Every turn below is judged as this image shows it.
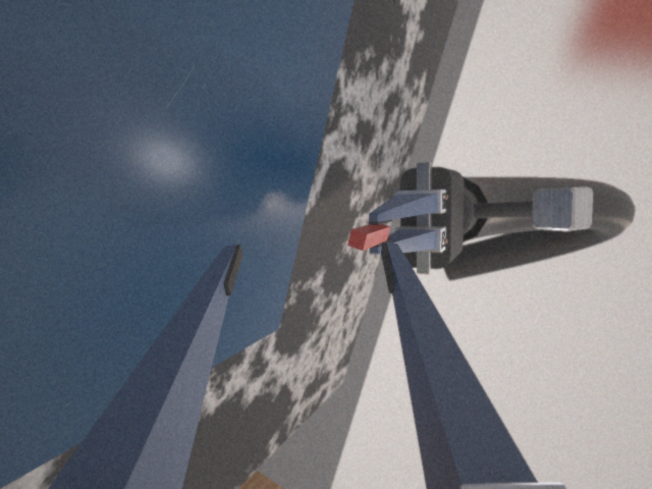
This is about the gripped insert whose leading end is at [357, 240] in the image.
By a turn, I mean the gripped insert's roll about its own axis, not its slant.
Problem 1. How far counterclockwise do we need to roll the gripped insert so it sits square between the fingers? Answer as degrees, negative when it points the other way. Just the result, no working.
+16
